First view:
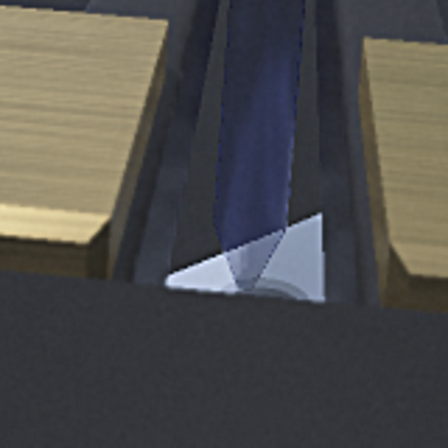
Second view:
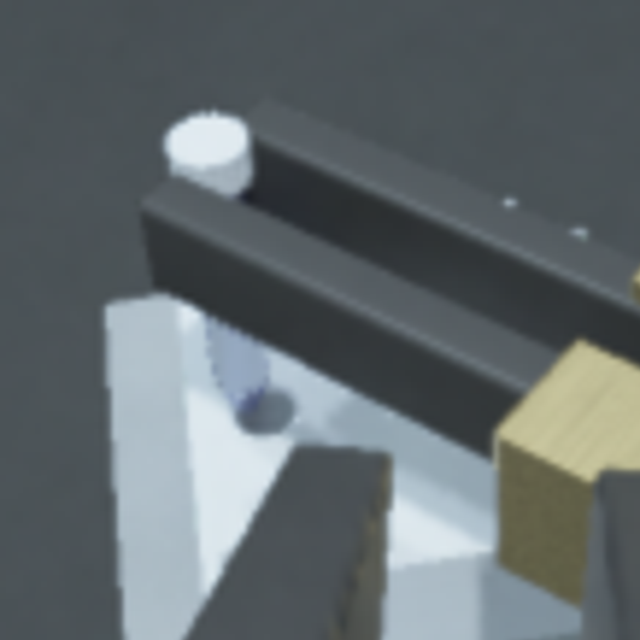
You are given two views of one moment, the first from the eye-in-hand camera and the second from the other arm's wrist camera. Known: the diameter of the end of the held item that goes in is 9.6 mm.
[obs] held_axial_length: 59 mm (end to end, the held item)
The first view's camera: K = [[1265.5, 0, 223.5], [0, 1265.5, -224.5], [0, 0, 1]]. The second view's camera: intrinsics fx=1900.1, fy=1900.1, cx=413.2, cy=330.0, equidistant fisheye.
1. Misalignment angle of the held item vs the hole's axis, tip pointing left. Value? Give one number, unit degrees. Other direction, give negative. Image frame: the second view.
2

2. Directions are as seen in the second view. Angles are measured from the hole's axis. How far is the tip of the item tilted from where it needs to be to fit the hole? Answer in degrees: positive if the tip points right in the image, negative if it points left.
-2°

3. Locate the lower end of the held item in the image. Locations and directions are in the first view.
(245, 284)

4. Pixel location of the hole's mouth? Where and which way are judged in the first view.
(263, 303)

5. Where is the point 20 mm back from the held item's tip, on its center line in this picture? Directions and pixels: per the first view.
(256, 143)

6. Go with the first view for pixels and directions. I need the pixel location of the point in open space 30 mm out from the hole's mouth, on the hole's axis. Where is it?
(274, 84)

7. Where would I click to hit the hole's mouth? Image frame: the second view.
(264, 409)

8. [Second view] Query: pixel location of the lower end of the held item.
(247, 409)

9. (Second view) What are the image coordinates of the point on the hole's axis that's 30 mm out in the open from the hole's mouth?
(239, 284)

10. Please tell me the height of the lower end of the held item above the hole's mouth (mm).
2

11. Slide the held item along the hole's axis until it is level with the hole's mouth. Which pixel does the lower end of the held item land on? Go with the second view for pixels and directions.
(248, 415)

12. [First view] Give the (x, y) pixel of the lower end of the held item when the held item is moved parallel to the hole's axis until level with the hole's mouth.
(244, 295)
